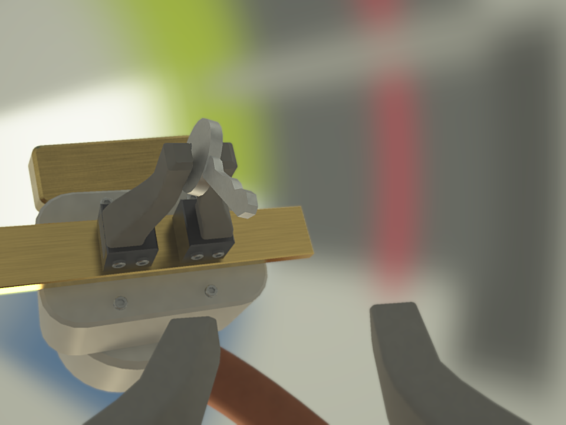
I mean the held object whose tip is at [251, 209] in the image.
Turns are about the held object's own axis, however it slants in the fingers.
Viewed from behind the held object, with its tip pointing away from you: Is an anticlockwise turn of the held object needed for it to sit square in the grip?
no
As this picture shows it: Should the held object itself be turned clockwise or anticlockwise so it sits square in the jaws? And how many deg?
anticlockwise, 15.7 degrees
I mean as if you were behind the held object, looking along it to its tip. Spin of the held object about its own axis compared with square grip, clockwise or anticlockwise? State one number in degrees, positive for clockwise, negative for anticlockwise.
-15.7
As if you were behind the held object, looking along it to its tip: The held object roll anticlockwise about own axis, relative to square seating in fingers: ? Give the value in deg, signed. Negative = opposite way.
15.7
